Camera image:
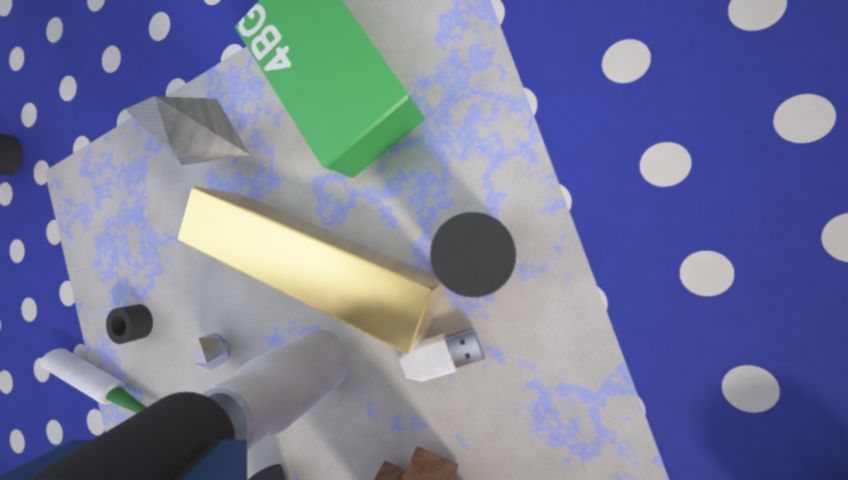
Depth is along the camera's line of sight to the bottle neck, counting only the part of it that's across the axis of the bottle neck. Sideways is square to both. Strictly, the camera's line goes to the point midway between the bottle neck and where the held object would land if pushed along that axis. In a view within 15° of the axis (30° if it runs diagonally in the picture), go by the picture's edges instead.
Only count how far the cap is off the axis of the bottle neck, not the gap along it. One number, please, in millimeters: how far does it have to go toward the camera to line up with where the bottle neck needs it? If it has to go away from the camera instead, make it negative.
-1.0 mm

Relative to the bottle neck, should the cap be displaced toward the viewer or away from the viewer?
Away from the viewer

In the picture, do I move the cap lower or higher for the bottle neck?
Move it lower in the picture.

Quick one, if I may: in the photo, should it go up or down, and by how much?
Down, 1.3 mm

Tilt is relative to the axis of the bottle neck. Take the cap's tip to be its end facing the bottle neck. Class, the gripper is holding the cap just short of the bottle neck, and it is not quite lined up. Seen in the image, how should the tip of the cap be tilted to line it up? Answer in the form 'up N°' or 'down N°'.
down 8°

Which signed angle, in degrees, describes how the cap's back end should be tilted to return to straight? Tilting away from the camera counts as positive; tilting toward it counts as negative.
+13°

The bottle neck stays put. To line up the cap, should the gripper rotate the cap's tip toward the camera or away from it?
Rotate the tip 13° toward the camera.

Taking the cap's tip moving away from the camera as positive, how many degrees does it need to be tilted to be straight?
-13°
